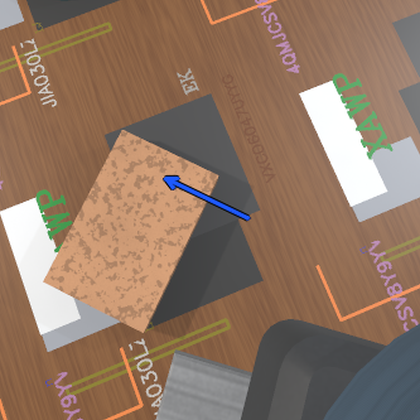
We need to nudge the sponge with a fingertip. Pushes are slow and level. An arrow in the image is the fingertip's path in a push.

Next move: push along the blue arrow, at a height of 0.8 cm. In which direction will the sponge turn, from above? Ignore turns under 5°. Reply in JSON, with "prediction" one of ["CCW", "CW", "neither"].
{"prediction": "CCW"}
